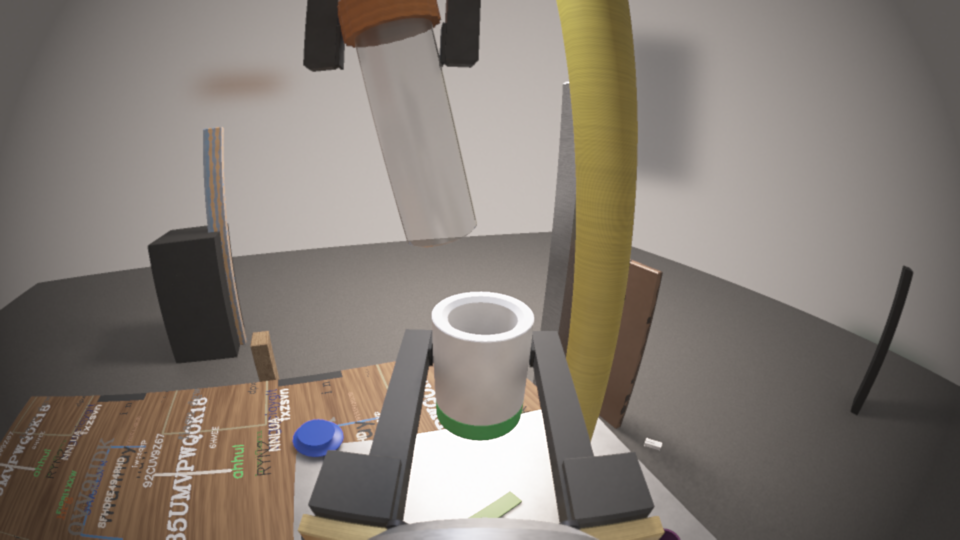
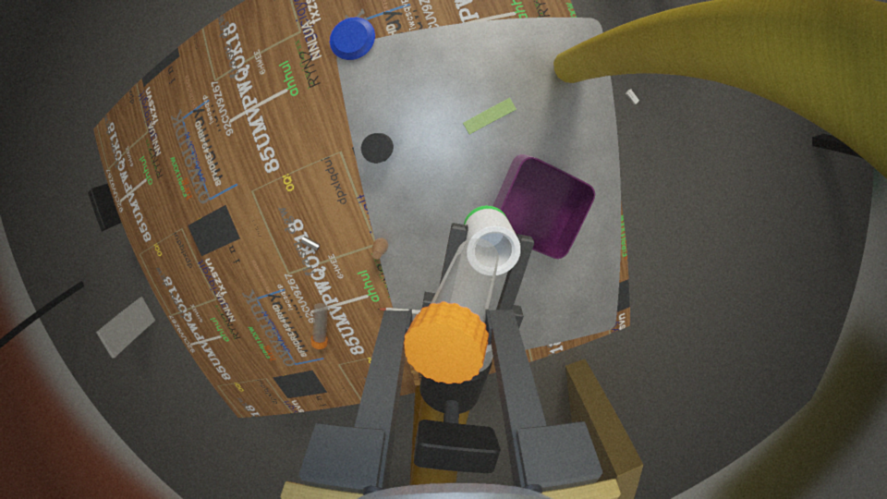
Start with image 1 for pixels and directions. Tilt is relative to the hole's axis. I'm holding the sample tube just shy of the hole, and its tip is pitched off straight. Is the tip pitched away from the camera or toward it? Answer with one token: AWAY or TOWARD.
AWAY
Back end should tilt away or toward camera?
away
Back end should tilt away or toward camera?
away
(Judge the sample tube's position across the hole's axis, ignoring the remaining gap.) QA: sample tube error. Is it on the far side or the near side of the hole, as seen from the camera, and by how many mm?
Far side, 7 mm
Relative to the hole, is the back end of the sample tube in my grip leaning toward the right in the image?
No
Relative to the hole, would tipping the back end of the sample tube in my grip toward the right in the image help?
Yes
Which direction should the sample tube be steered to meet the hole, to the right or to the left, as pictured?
It should be steered to the right.
